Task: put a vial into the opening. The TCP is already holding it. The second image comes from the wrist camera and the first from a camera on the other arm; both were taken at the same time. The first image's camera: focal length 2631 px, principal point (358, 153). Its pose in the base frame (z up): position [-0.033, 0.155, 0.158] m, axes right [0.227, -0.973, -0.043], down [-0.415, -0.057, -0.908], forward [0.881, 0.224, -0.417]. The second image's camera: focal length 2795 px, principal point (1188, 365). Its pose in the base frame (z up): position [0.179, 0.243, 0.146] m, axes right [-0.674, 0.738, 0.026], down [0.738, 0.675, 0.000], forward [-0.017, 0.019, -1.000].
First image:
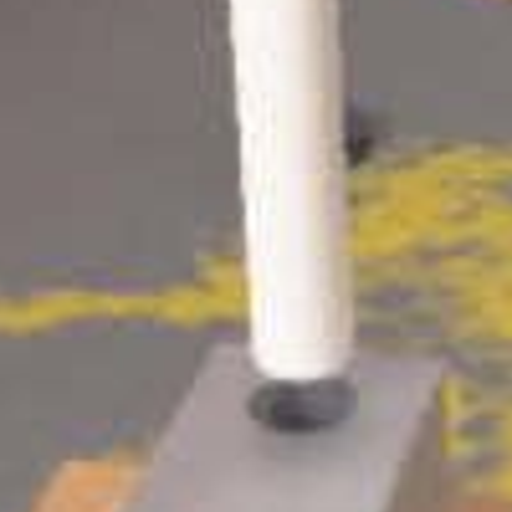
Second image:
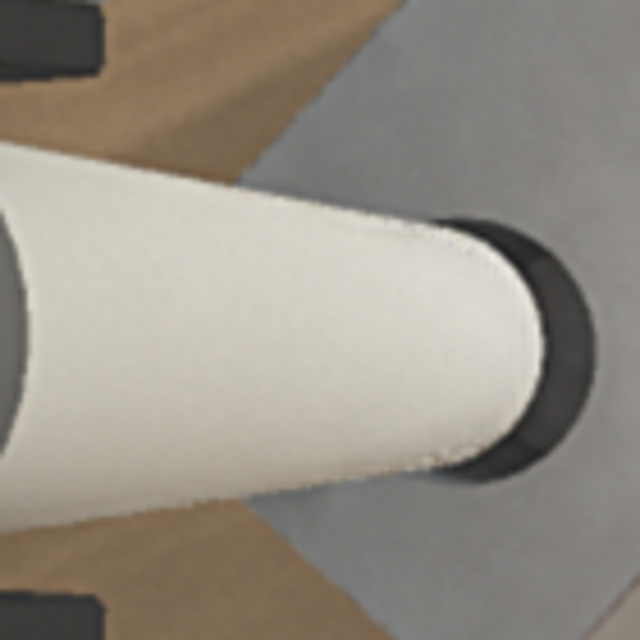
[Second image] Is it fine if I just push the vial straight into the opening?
Yes. It's lined up and straight, so guide it straight in.
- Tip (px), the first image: (304, 358)
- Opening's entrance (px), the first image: (304, 402)
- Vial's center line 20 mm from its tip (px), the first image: (294, 184)
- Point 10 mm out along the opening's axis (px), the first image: (299, 318)
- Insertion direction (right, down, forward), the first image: [0.04, 0.91, 0.42]
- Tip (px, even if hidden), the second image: (426, 347)
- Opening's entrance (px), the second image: (461, 352)
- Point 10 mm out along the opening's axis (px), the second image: (405, 350)
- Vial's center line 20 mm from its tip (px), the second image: (286, 344)
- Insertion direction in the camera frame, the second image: [-0.03, 0.00, 1.00]
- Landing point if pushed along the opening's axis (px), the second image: (455, 347)
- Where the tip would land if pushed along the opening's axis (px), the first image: (307, 402)
